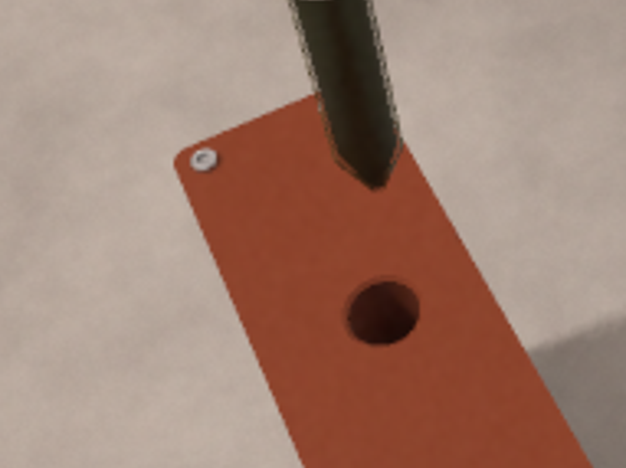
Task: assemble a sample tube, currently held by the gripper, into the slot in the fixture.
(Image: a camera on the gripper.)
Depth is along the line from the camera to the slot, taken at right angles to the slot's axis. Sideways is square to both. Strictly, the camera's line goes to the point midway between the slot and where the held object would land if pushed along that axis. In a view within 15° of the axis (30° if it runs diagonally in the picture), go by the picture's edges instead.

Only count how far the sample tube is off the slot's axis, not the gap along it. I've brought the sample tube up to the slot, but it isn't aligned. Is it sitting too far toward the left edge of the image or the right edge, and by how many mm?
The right edge, 6.4 mm
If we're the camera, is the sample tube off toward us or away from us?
away from us
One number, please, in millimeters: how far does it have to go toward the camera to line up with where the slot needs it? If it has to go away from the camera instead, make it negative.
+11.2 mm
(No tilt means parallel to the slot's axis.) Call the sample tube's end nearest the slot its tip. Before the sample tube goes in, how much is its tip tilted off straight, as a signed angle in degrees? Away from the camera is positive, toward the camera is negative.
-4°
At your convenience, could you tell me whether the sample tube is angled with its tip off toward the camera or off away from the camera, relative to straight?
Toward
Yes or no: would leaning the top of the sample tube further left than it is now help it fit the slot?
yes
